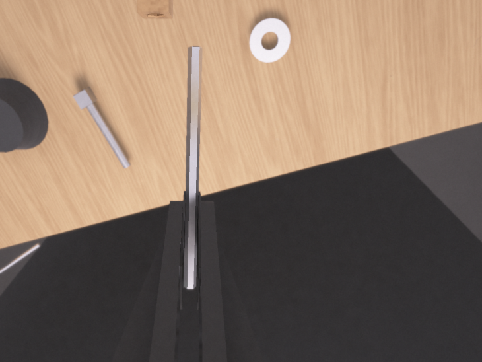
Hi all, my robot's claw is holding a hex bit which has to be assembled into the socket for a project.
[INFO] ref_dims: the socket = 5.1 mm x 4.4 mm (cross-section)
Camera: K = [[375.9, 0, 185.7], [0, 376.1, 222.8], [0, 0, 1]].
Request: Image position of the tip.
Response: (195, 46)
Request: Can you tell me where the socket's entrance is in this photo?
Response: (155, 15)
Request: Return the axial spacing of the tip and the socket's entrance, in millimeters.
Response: 8 mm
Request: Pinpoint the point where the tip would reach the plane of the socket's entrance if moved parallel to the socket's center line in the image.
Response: (195, 16)
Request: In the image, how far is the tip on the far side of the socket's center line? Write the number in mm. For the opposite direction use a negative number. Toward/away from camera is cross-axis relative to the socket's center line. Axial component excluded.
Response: 1
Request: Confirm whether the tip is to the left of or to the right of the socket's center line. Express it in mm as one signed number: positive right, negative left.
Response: 11
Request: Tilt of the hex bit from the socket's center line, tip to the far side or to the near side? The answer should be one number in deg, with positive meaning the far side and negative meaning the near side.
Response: 1
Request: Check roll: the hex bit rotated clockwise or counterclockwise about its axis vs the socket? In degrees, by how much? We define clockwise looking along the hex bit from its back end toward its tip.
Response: Hard to tell from this view: probably between 3° clockwise and 29° counterclockwise. I'd look again from closer, or from another side.
